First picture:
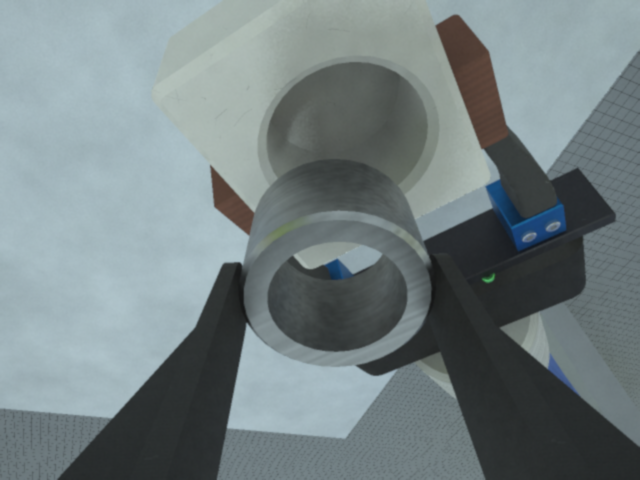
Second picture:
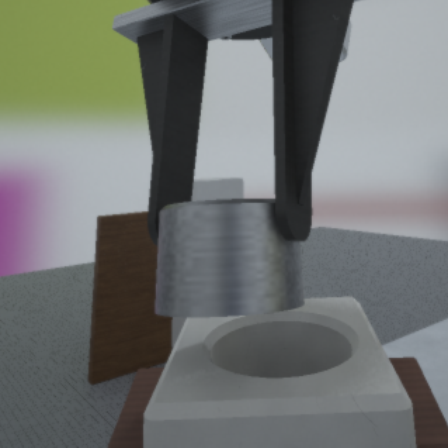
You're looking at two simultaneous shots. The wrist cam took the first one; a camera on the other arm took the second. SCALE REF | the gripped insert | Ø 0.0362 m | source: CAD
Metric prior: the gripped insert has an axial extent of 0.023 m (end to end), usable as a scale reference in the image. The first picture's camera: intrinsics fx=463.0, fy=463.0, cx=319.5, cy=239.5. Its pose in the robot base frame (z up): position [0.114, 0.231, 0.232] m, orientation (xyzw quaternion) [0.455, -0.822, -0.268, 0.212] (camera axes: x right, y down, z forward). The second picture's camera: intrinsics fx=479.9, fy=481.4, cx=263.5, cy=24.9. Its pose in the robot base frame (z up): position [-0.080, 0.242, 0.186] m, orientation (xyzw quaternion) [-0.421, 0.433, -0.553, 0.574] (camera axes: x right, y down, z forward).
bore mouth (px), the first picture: [349, 147]
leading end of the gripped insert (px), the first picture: [332, 234]
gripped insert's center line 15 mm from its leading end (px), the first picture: [335, 274]
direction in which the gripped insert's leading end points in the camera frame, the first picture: [-0.01, -0.53, 0.85]
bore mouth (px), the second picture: [280, 339]
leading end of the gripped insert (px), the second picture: [230, 307]
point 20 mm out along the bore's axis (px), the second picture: [277, 256]
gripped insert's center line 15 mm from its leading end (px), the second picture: [229, 239]
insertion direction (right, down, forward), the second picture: [0.04, 0.97, -0.22]
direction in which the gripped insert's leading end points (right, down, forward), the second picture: [0.04, 0.91, -0.42]
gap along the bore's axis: 11 mm
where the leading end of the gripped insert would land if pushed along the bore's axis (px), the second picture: [231, 360]
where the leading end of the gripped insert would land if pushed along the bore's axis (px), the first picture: [326, 203]

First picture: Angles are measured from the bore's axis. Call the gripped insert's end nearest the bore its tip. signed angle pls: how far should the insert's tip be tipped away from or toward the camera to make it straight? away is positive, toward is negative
-12°

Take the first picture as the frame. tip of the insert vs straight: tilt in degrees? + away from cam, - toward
+12°

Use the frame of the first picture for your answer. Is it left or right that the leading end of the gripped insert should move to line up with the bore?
right

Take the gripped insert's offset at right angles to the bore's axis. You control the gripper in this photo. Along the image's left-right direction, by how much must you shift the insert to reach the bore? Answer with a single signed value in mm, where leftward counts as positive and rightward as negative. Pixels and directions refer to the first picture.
-9 mm

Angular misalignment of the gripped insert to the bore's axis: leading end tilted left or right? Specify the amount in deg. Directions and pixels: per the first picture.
4 degrees right

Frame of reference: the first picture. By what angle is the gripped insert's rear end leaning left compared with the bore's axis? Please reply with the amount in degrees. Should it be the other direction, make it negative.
4

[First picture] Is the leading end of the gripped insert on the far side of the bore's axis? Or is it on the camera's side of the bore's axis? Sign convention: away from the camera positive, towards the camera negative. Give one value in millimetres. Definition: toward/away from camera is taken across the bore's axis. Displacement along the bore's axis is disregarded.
14
